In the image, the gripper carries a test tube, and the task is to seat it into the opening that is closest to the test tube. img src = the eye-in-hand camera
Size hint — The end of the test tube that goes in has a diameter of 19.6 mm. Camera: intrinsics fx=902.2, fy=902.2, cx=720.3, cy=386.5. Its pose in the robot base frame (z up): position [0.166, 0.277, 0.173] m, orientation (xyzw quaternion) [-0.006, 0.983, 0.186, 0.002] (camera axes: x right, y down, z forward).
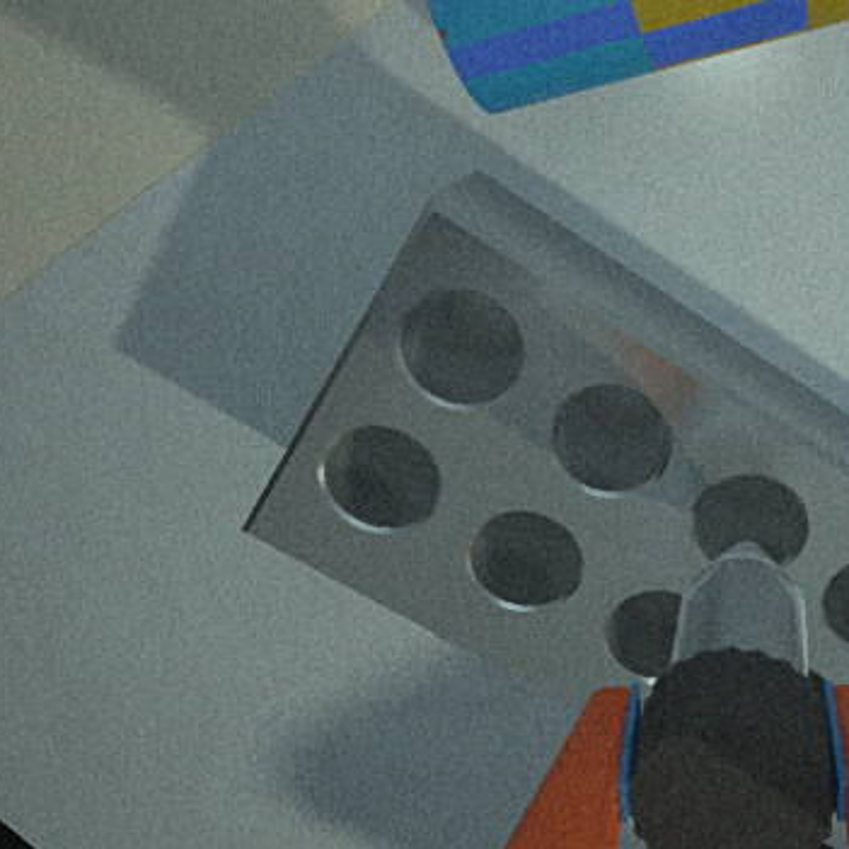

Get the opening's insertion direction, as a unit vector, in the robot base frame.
[0.00, 0.00, -1.00]
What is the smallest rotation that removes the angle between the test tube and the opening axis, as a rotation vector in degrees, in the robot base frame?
[-1, -3, 0]
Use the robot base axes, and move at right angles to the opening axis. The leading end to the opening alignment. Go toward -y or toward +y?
-y
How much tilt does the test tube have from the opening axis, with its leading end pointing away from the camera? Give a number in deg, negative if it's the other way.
1
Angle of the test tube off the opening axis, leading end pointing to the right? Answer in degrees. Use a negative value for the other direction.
3
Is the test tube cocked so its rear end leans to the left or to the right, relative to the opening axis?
left
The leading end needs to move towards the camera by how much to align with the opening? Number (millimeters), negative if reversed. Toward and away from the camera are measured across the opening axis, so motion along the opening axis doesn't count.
1
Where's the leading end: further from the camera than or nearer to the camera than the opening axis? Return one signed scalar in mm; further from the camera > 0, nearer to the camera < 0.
1
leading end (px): (746, 553)
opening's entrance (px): (748, 527)
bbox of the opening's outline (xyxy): [692, 477, 804, 575]
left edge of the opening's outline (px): (692, 529)
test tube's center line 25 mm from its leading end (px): (740, 640)
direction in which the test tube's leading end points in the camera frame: [0.06, -0.35, 0.93]
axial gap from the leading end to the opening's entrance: 6 mm
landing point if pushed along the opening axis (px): (745, 534)
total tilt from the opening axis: 3°
